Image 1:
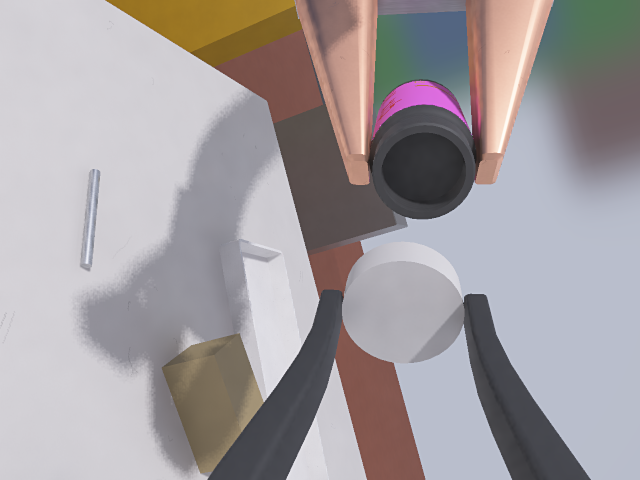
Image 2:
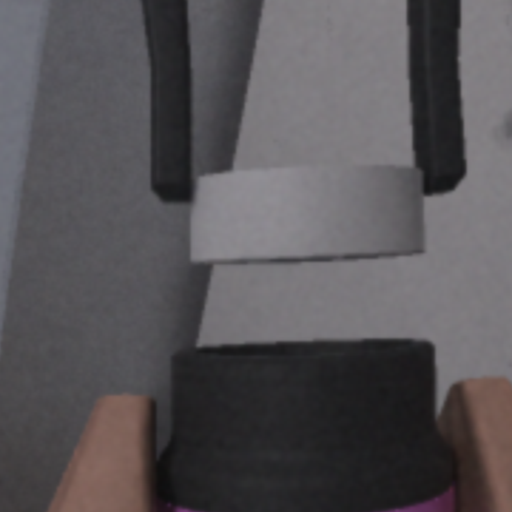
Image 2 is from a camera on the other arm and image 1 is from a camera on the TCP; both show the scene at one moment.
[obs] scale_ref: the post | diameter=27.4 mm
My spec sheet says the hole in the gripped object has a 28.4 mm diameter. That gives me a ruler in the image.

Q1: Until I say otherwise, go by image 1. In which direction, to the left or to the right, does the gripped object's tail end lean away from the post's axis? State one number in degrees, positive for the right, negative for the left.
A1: 0
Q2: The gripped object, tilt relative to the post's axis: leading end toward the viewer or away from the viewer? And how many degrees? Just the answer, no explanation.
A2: 0°
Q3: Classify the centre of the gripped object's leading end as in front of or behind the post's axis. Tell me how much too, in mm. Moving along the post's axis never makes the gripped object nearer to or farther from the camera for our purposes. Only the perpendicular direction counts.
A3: 30.9 mm behind
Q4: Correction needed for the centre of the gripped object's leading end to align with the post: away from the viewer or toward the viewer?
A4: Toward
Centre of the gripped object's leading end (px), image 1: x=402, y=292
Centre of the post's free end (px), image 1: x=423, y=173
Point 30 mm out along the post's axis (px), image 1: x=426, y=217
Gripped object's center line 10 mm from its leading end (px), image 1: x=402, y=311
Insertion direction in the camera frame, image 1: [0.14, -0.43, 0.89]
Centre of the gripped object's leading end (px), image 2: x=308, y=260
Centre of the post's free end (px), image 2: x=303, y=348
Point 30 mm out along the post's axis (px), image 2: x=296, y=72
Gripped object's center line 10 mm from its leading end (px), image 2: x=306, y=187
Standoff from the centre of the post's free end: 10.0 mm
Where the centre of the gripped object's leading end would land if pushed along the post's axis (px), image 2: x=310, y=332
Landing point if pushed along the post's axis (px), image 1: x=402, y=274
